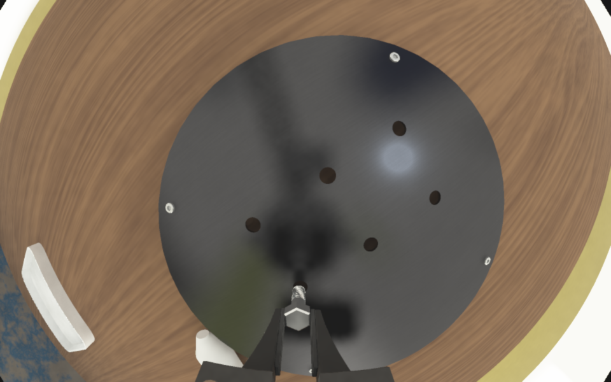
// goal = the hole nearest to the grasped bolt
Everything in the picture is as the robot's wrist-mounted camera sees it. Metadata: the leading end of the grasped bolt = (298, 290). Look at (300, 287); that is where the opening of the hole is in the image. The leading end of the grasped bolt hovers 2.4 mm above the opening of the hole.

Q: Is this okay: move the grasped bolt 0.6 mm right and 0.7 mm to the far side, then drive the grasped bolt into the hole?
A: Not yet. That move goes the wrong way. Swing the grasped bolt's rear end 6° to the far side, pivoting on its leading end. Move the grasped bolt 0.6 mm right and 0.7 mm to the near side. Then slide it straight in.

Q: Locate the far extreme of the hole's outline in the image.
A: (300, 292)

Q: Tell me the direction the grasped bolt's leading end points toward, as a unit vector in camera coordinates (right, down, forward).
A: [0.00, -0.03, 1.00]

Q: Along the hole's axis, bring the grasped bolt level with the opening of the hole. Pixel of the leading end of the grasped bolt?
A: (298, 288)
